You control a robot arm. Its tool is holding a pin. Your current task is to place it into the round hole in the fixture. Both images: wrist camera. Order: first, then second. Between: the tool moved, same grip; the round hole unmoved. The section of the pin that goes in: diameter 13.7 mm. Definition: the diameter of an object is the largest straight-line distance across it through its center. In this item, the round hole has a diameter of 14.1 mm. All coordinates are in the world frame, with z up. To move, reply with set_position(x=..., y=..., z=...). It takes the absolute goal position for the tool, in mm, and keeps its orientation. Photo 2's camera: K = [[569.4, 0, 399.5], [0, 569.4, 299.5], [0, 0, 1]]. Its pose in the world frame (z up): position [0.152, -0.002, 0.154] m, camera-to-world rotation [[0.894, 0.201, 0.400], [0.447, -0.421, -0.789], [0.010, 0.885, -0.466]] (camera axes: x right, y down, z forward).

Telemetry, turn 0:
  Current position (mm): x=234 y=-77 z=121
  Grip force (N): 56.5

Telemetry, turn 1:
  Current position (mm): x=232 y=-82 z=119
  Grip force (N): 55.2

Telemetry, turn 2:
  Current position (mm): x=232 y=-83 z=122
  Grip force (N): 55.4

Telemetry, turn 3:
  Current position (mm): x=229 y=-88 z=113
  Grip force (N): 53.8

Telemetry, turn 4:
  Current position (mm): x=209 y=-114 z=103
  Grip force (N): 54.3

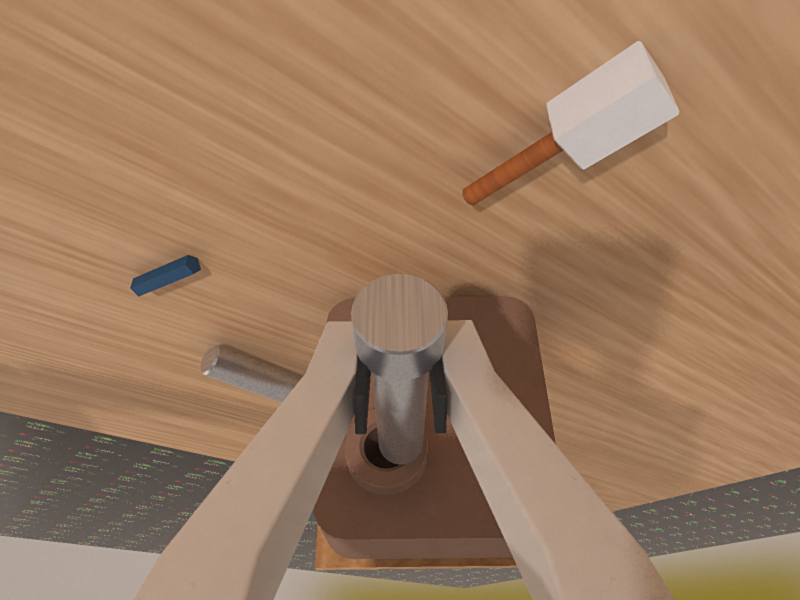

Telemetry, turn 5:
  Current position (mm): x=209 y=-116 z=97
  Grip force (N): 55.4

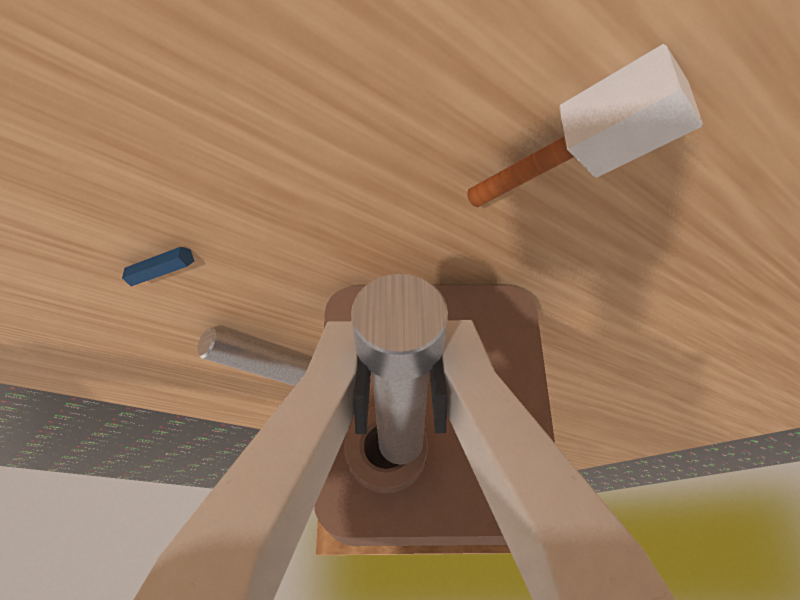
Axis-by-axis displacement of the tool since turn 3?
x=-20 y=-28 z=-16

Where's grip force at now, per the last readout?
55.4 N
